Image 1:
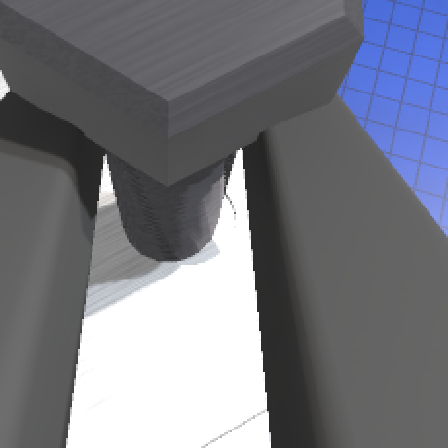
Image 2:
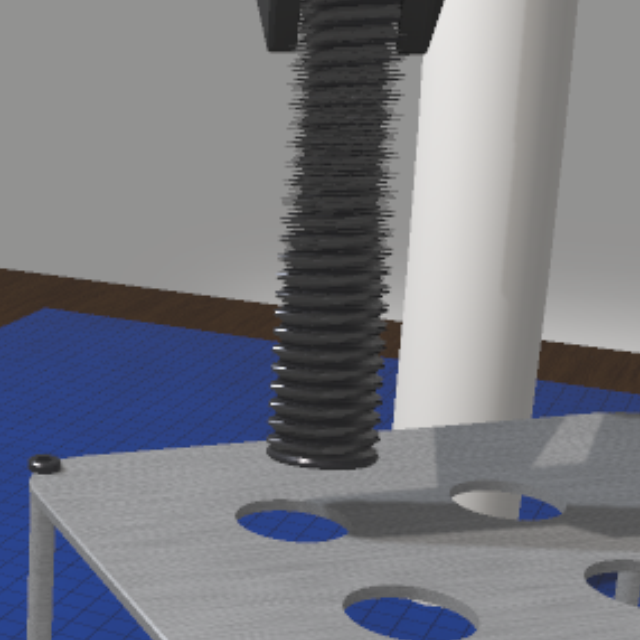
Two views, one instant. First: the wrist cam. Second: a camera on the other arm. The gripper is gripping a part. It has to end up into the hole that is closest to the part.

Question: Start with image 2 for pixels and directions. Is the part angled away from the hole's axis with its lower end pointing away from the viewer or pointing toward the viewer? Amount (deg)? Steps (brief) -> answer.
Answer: If it were straight, the part would be seen about 71° from end-on
It's seen about 78° from end-on
Its tail end leans 78 - 71 = 7° away from the viewer, so its lower end points toward the viewer
=> Toward, 7°

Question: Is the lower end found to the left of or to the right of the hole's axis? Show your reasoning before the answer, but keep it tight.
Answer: Lower end at (321, 458), hole at (292, 520)
Gap along the axis ≈ 11.0 mm
Pushed straight in, it lands at (315, 516)
Its miss has a component of 22.5 px to the right
Scale that way ≈ 5.77 px/mm
Offset = 22.5 / 5.77 = 3.9 mm
=> Right

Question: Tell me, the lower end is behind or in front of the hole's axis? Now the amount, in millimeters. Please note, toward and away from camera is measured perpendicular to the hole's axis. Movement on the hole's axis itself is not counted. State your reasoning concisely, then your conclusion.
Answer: Image 2: lower end at (321, 458), hole at (292, 520)
Image 1: lower end at (169, 214), hole at (188, 218)
Let g be the gap along the axis, d the offset away from image 2's camera, and s the offset to the right in image 2
s ≈ 3.9 mm
In image 2 it looks 11.4 mm out along the axis: 0.93 g + 0.37 d = 11.4
In image 1 it looks 0.8 mm out along the axis: 0.33 g - 0.95 d + 0.01 s = 0.8
Solving: g = 11.0 mm, d = 3.0 mm
=> Behind, 3.0 mm

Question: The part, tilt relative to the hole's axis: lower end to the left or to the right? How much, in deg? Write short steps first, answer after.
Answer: Lower end at (321, 458)
50 mm back along its center line: (339, 174)
If it were straight, that would be at (346, 177)
The difference has a component of 7.1 px to the left
At about 6.13 px/mm, that's 7.1 / 6.13 = 1.2 mm
Its tail end leans asin(1.2 / 50) = 1° that way, so its lower end points to the right
=> Right, 1°
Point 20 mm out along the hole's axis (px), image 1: (189, 184)
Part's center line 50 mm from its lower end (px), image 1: (171, 145)
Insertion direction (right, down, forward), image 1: [0.00, 0.49, 0.87]
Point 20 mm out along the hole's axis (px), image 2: (302, 414)
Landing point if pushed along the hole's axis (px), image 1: (170, 232)

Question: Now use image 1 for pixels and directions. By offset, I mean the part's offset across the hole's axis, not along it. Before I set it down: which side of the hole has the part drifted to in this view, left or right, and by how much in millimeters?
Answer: Left, 4.0 millimeters

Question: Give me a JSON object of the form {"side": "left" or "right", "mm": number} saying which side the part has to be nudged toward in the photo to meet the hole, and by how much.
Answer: {"side": "right", "mm": 4.0}
